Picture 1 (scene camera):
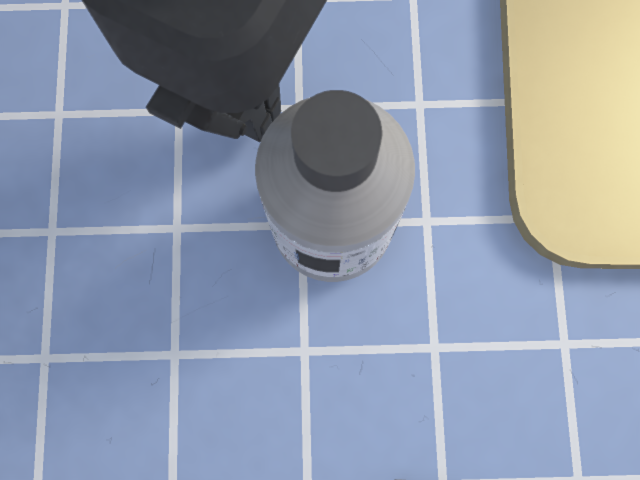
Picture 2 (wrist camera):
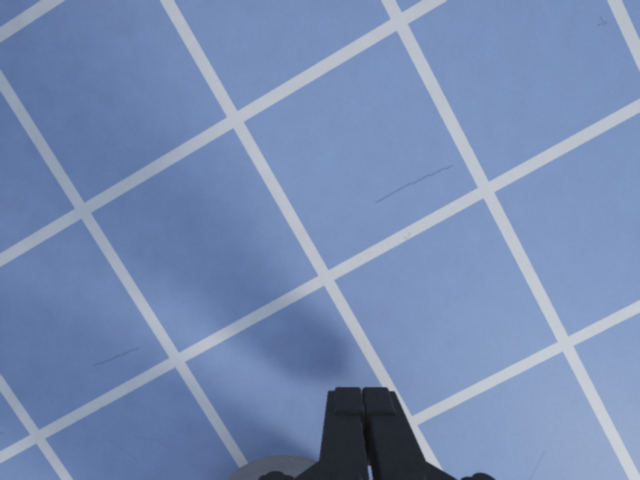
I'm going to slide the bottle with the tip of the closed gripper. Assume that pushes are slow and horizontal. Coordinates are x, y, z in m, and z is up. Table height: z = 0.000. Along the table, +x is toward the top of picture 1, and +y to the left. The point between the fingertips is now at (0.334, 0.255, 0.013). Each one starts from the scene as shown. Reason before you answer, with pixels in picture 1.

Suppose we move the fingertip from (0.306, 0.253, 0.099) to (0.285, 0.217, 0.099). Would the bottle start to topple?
Center of mass: (333, 193)
Path: (237, 97) to (342, 155)
The push is 0.099 m up, and the edge of the base is 0.028 m past the center of mass.
Tipping takes table friction over about 0.3, and most tables have more.
Answer: Yes.

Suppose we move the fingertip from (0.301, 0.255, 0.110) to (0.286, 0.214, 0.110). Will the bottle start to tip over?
Center of mass: (333, 193)
Path: (224, 96) to (353, 141)
The push is 0.110 m up, and the edge of the base is 0.028 m past the center of mass.
Tipping takes table friction over about 0.3, and most tables have more.
Answer: Yes

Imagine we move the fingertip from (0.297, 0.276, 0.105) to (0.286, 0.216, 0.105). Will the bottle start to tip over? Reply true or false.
Center of mass: (333, 193)
Path: (163, 115) to (348, 146)
The push is 0.105 m up, and the edge of the base is 0.028 m past the center of mass.
Tipping takes table friction over about 0.3, and most tables have more.
Answer: true

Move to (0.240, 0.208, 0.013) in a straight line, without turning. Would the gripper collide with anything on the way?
Path of the gripper's tip: (257, 117) to (359, 317)
Height above the table: 0.013 m to 0.013 m
After 0.012 m, the body of the gripper hits the bottle at (295, 115).
Answer: Yes
